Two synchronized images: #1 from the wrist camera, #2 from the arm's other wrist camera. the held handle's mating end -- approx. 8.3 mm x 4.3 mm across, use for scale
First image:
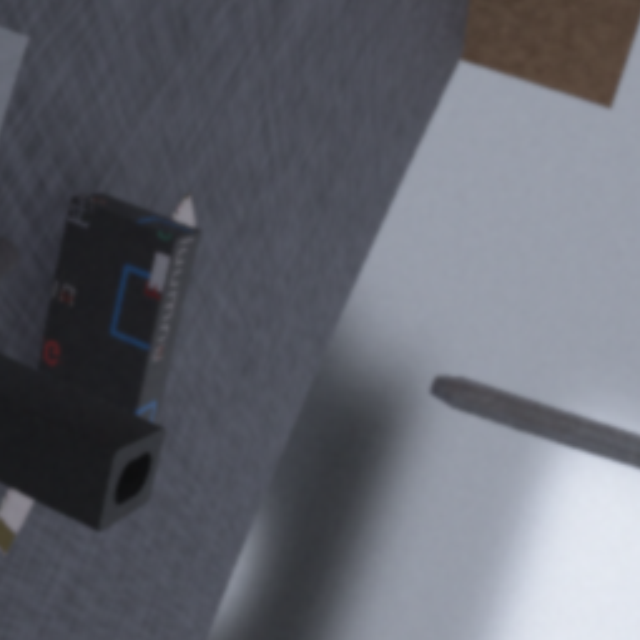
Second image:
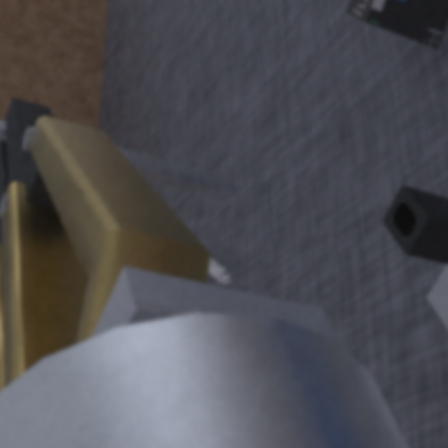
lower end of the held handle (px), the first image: (433, 383)
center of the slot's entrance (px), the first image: (133, 478)
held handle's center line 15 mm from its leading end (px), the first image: (528, 416)
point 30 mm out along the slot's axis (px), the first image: (351, 567)
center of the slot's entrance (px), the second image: (404, 219)
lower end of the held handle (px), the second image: (233, 189)
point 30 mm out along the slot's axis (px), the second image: (302, 192)
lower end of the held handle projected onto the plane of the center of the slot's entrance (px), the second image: (326, 213)
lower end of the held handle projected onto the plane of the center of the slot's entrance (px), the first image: (252, 318)

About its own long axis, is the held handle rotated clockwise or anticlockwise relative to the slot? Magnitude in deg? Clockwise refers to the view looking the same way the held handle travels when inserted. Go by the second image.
0°

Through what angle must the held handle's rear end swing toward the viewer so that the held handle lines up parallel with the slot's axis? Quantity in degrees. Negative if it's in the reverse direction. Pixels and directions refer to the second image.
0

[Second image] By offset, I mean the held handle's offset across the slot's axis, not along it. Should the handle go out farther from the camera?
No

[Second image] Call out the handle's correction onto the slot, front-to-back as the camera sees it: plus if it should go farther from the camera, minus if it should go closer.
-37 mm

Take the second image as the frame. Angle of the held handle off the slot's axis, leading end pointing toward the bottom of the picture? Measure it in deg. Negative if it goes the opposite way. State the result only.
0
